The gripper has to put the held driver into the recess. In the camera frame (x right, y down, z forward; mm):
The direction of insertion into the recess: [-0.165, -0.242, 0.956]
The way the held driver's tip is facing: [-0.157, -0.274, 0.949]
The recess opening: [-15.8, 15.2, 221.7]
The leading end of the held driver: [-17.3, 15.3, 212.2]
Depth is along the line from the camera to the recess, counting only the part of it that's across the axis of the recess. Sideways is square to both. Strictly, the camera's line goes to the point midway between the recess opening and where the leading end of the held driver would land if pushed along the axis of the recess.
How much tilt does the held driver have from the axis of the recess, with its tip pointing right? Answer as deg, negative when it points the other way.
0.9

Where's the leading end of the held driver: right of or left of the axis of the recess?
Left

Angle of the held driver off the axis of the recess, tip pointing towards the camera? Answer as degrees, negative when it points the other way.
1.7

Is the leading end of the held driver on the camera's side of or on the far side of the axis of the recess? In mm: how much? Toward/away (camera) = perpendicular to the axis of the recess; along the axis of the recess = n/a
3.0 mm to the camera's side
